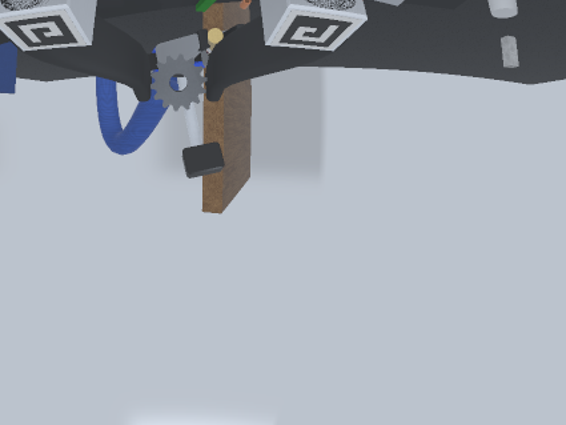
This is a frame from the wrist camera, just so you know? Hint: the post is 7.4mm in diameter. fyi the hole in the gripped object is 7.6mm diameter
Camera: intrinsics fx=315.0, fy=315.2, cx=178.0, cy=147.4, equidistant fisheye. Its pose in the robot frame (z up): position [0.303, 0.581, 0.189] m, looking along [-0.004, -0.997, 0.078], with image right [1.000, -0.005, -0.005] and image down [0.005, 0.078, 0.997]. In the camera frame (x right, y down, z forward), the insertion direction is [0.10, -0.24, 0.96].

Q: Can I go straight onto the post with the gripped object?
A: No. Swing the gripped object's back end 6° left, pivoting on its leading end. Move the gripped object 16.1 mm right and 22.1 mm up in the image. Then guide it straight on.
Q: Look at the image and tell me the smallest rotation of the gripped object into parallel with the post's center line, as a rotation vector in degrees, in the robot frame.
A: [0, -1, 6]
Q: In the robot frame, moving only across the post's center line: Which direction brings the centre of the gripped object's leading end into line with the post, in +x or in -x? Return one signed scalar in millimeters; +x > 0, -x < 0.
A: 15.9
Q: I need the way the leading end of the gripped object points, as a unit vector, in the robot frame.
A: [-0.01, -0.99, -0.17]
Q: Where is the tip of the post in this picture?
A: (215, 35)
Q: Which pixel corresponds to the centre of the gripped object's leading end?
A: (178, 82)
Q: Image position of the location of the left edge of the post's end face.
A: (207, 35)
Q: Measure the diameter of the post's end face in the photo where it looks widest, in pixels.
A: 16 px
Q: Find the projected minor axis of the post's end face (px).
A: 15 px
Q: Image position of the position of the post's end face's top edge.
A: (215, 28)
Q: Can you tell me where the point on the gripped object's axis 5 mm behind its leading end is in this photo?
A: (178, 82)
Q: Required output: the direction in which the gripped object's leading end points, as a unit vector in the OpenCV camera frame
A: [0.00, -0.24, 0.97]
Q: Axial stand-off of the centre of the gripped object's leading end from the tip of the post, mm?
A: Unclear from nearly end-on: roughly 4 to 20 mm. A side view would settle it.
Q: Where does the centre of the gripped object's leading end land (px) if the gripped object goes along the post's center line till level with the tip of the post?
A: (181, 81)
